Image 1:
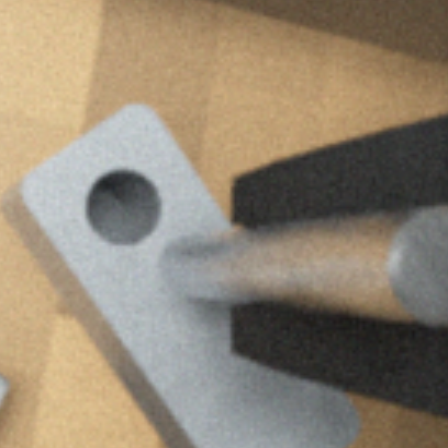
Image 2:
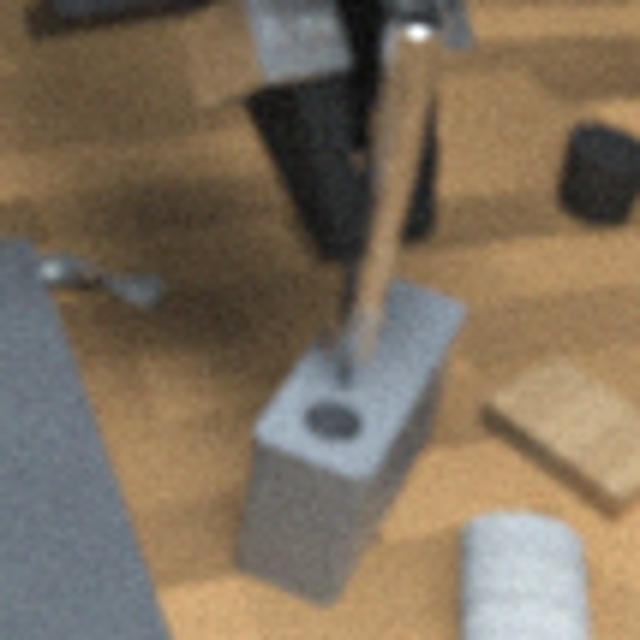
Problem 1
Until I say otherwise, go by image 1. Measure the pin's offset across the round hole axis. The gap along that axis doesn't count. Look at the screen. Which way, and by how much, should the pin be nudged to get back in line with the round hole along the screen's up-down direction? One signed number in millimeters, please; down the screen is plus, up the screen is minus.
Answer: -8.6 mm
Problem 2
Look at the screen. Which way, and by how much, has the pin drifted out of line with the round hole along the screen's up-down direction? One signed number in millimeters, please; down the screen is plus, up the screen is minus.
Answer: +8.6 mm
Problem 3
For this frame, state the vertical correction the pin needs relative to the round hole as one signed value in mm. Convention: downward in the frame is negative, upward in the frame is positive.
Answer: +8.6 mm
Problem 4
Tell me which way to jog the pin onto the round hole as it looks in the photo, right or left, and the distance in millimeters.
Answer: Left, 9.8 millimeters
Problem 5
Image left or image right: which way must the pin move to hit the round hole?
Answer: Image left
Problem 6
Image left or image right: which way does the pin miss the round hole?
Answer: Image right
